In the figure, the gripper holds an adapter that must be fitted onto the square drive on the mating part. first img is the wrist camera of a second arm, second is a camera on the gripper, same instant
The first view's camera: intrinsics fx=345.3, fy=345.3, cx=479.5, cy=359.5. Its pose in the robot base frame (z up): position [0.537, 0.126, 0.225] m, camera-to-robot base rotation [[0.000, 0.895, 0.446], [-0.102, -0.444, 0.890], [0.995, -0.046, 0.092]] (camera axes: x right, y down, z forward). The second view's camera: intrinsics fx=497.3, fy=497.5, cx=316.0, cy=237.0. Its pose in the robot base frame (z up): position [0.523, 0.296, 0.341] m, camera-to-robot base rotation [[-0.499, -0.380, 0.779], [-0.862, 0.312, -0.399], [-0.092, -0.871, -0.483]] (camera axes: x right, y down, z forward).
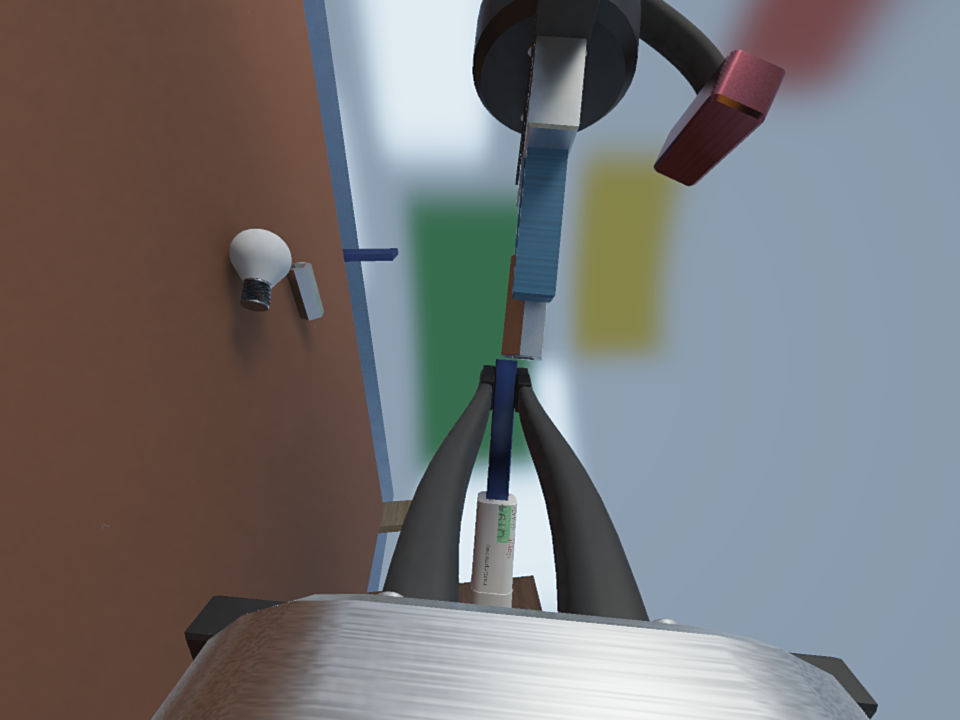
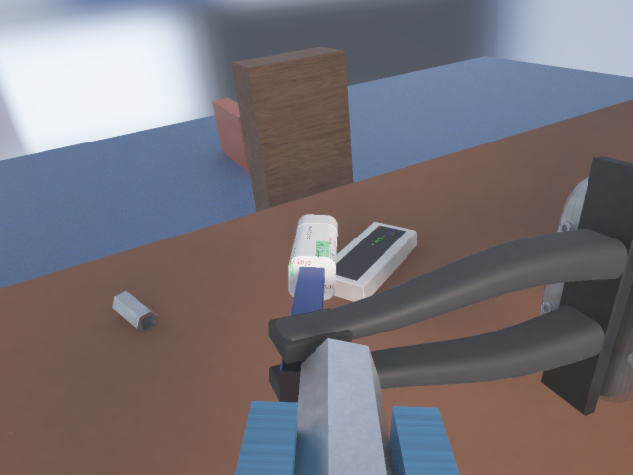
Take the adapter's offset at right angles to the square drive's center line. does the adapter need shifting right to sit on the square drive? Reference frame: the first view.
no

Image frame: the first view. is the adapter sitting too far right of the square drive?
yes

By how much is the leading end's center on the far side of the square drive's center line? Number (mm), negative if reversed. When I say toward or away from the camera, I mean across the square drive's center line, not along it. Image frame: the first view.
-9.5

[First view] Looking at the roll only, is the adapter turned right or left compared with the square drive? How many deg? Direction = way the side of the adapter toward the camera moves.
Left, 10 degrees

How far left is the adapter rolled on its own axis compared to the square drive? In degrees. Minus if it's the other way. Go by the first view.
10

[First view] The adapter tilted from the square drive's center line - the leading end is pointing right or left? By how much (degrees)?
Left, 2 degrees
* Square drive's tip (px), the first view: (506, 360)
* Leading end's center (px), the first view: (521, 357)
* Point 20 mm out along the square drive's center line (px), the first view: (509, 317)
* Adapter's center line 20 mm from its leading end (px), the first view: (526, 311)
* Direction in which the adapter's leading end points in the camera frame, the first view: [-0.11, 0.99, -0.08]
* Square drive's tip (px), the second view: (298, 387)
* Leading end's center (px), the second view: (340, 371)
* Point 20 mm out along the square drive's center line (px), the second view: (290, 450)
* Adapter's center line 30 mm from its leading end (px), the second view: (344, 469)
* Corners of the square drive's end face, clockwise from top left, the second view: (279, 370), (318, 372), (317, 404), (279, 402)
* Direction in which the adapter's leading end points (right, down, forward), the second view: [0.02, -0.34, 0.94]
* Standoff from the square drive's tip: 0.7 mm
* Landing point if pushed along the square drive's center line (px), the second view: (340, 369)
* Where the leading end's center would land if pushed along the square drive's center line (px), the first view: (521, 359)

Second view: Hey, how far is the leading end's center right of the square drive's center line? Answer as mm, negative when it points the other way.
9.8
